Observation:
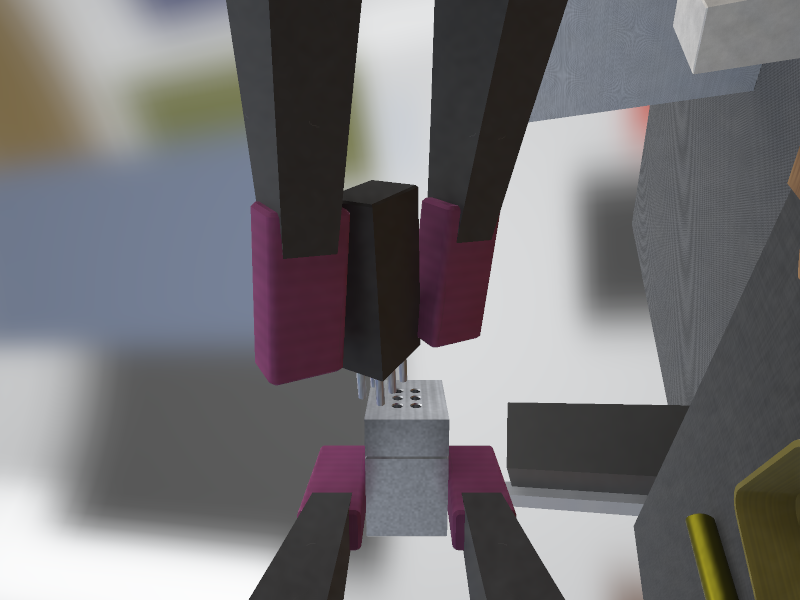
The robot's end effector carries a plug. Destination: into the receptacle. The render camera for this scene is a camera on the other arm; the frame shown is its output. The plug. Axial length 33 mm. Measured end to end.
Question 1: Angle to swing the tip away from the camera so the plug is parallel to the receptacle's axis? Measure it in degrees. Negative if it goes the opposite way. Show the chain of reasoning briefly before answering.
If it were straight, the plug would be seen about 67° from end-on
It's seen about 53° from end-on
Its rear end leans 67 - 53 = 14° towards the camera, so its tip points away from the camera
Final answer: -14
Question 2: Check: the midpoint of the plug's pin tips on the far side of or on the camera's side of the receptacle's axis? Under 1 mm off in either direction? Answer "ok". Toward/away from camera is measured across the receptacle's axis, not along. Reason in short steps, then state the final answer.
Tip at [383, 388], receptacle at [406, 397]
Gap along the axis ≈ 7.3 mm
Pushed straight in, it lands at [383, 428]
Its miss has a component of 30.1 px towards the camera
Scale that way ≈ 2.42 px/mm
Offset = 30.1 / 2.42 = 12.4 mm
Final answer: camera's side
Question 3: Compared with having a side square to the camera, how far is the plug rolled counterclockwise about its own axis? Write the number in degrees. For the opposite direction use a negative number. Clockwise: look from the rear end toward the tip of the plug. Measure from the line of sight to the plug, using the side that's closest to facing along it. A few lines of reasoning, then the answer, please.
Across its tip, its midline runs from [372, 384] to [394, 392]
Square to the camera, that would run from [370, 389] to [396, 387]
So it's rolled about 35° clockwise
Final answer: -35
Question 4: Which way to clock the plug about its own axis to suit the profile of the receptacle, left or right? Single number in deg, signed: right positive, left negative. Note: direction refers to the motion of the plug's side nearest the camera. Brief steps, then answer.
Across its tip, its midline runs from [372, 384] to [394, 392]
Matched to the receptacle, that would run from [370, 388] to [396, 387]
So it's rolled about 31° left
Final answer: 31
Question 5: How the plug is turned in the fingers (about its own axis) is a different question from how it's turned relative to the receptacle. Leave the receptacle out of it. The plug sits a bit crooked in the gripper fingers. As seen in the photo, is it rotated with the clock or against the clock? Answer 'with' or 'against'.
against
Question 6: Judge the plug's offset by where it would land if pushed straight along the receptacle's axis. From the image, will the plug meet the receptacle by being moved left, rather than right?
No
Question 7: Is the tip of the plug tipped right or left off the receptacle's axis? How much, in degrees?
right, 2°
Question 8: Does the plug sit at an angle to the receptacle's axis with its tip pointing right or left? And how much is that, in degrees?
right, 2°
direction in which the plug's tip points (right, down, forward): [0.03, 0.89, 0.45]
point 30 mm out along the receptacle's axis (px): [406, 243]
